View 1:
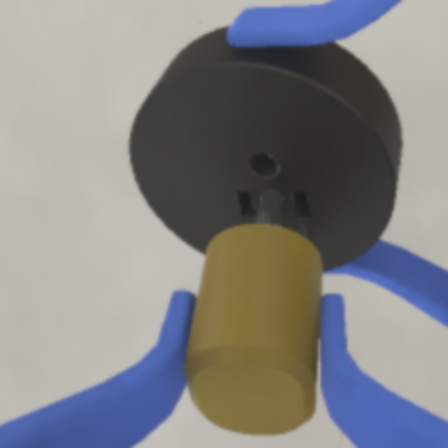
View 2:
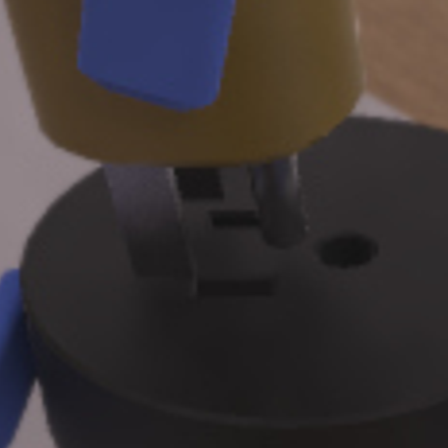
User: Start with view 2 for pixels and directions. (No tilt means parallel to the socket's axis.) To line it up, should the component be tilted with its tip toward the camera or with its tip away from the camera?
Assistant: Tilt it 6° with its tip toward the camera.

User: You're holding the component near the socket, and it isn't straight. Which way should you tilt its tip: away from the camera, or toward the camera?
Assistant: toward

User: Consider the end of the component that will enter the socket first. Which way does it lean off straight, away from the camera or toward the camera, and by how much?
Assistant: Away from the camera, 6°

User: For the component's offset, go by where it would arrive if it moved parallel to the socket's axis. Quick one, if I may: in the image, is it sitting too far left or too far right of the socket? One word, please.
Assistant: left

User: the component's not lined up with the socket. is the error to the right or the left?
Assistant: to the left

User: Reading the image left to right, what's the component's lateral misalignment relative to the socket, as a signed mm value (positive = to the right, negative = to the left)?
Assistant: -5.8 mm

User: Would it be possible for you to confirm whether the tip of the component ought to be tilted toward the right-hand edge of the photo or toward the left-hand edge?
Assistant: It ought to be tilted toward the left-hand edge.

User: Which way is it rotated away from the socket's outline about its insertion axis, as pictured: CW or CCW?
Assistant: CW

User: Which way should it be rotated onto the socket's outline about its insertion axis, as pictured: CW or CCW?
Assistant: CCW
